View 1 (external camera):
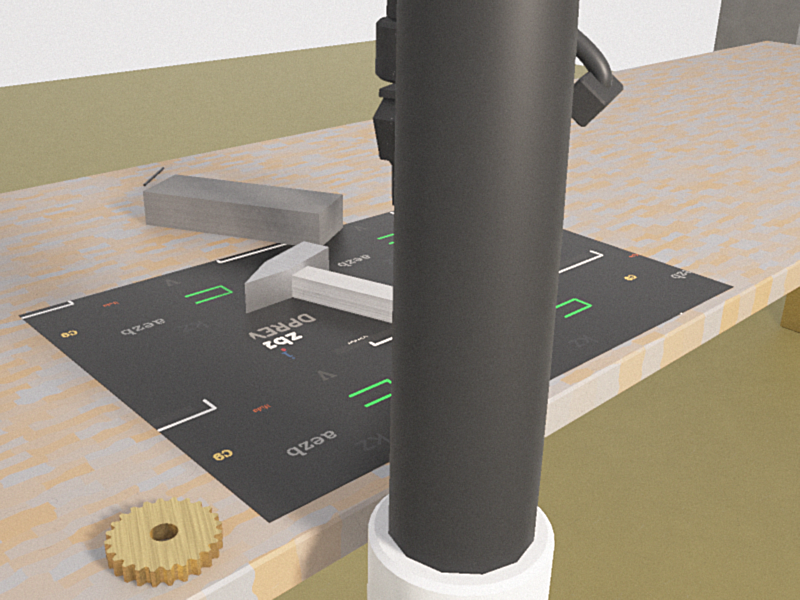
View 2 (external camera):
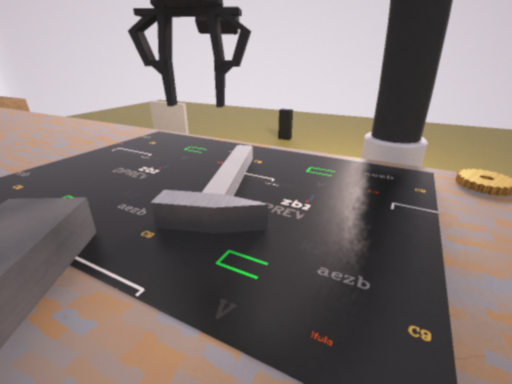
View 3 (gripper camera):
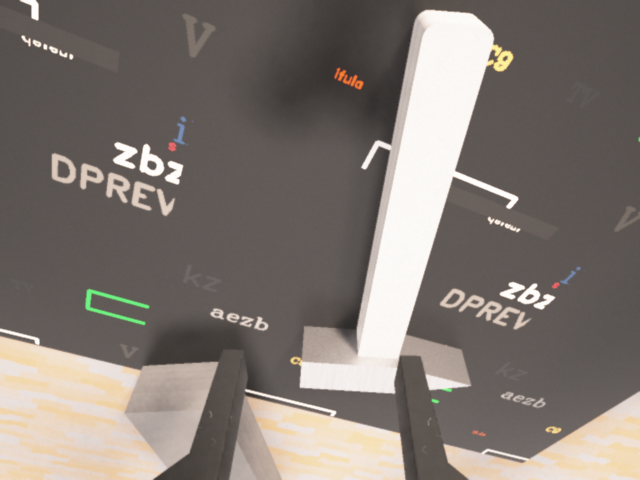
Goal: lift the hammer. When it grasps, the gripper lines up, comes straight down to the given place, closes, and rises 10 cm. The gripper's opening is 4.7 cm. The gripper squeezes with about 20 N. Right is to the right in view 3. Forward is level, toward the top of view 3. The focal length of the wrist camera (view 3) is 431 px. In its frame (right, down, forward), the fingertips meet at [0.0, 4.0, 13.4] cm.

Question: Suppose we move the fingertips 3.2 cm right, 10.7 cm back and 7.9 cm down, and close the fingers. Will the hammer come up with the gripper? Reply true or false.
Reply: false
